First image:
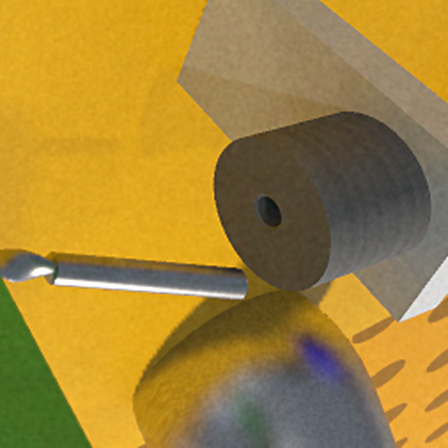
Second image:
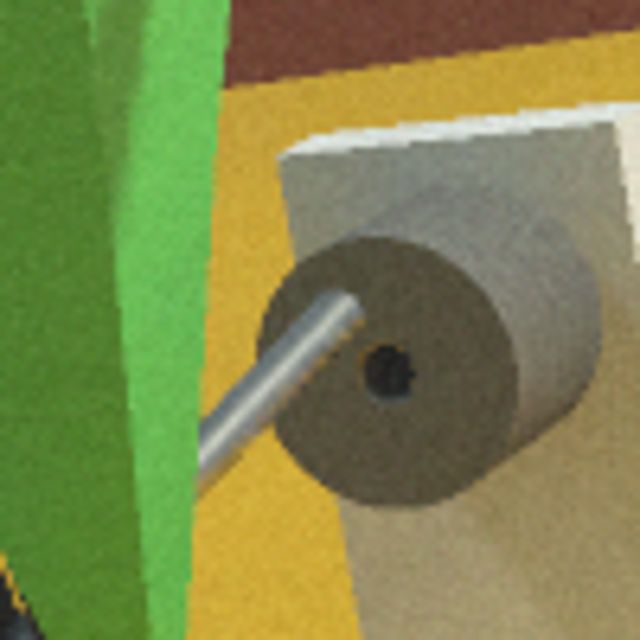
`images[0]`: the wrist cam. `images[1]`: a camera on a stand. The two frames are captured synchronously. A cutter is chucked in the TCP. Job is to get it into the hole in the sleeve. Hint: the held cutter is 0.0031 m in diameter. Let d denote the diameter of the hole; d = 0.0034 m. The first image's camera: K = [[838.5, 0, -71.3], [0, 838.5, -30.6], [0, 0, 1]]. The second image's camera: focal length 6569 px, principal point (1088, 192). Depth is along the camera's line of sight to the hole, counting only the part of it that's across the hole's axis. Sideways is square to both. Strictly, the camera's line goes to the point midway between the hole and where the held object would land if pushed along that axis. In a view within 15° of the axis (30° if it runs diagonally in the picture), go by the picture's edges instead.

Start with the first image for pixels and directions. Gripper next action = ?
Swing the cutter's rear end 18° toward the bottom of the picture, pivoting on its leading end. Shift the cutter 0.0059 m toward the top of the picture and 0.0013 m to the far side. Then guide it straight in.
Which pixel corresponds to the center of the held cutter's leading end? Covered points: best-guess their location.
(240, 283)
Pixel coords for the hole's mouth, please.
(267, 212)
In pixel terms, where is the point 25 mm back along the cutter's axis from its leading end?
(21, 265)
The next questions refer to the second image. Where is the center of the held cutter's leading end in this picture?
(342, 310)
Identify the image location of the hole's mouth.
(386, 374)
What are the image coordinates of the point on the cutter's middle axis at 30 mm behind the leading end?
(93, 572)
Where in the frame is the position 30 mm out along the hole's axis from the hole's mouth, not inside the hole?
(191, 500)
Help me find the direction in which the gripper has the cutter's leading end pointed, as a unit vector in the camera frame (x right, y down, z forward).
[0.37, -0.48, 0.80]
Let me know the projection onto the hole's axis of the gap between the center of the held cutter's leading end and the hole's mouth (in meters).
0.0082 m
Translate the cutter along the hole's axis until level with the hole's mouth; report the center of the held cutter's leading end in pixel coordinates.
(393, 279)
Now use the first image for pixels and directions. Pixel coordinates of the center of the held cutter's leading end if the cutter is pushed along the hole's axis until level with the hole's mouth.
(298, 263)
